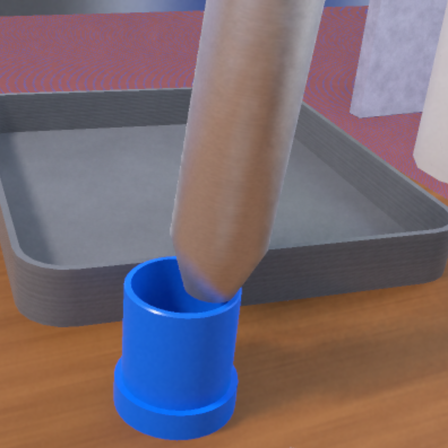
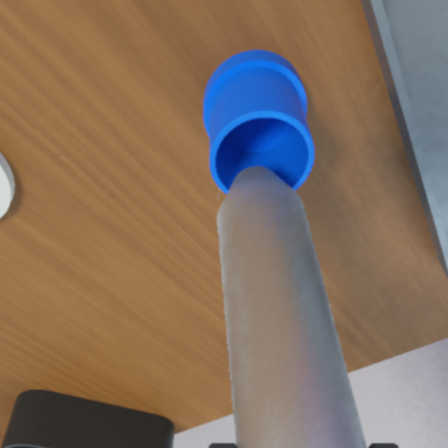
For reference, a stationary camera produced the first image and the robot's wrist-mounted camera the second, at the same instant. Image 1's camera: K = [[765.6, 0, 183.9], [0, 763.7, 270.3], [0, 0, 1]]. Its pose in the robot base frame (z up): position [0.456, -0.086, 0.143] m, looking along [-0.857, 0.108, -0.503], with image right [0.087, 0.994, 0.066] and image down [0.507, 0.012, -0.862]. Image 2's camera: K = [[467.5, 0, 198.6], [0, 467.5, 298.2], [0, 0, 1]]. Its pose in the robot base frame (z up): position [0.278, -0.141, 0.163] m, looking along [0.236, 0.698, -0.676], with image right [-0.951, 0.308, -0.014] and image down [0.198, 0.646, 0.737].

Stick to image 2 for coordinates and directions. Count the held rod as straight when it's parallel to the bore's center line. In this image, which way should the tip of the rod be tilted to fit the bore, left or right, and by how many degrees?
Right, 2 degrees
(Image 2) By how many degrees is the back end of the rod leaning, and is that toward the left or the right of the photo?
2°, toward the right.
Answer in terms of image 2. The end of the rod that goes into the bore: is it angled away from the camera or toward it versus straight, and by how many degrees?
Toward the camera, 5°
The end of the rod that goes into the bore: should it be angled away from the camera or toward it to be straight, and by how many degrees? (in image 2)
Away from the camera, 5°
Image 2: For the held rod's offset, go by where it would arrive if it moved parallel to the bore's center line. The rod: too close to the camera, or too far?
Too far
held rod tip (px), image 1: [209, 289]
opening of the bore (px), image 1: [183, 284]
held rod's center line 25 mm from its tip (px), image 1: [226, 201]
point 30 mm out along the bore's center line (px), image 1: [191, 179]
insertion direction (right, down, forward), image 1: [-0.07, 0.86, 0.50]
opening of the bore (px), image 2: [261, 161]
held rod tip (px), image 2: [254, 184]
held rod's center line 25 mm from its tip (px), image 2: [264, 242]
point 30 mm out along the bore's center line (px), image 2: [270, 225]
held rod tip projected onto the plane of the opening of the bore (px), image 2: [254, 182]
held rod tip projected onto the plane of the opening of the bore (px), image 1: [209, 291]
